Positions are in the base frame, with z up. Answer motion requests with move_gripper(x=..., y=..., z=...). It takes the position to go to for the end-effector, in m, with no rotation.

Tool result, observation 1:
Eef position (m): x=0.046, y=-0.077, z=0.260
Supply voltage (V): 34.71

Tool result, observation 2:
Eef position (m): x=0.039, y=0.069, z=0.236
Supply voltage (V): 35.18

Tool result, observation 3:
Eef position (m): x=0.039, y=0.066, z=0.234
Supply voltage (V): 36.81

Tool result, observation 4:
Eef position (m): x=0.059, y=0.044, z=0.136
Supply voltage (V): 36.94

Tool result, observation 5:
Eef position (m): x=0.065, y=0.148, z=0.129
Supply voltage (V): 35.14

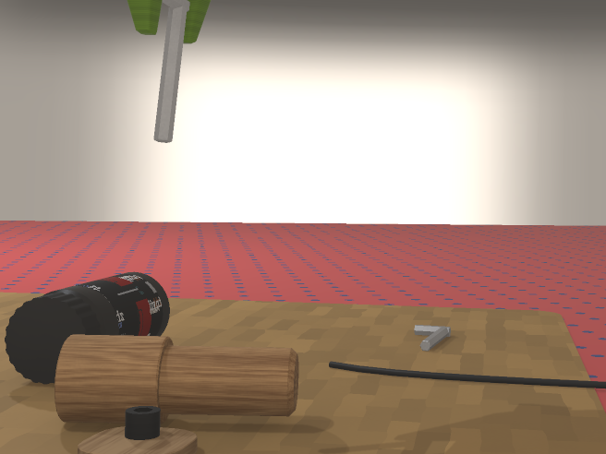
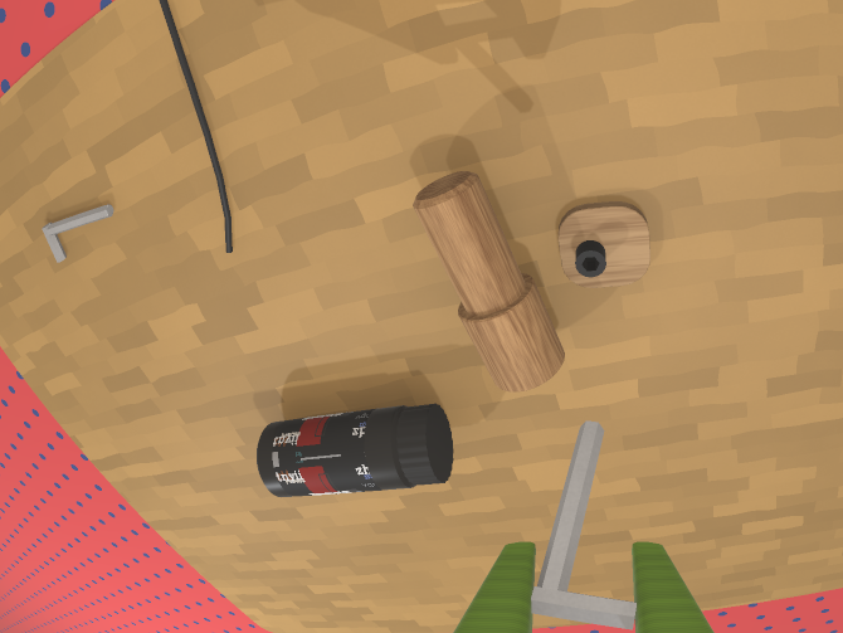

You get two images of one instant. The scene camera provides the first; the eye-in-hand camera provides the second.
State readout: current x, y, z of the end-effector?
x=0.065, y=0.148, z=0.129
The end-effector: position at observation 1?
x=0.046, y=-0.077, z=0.260
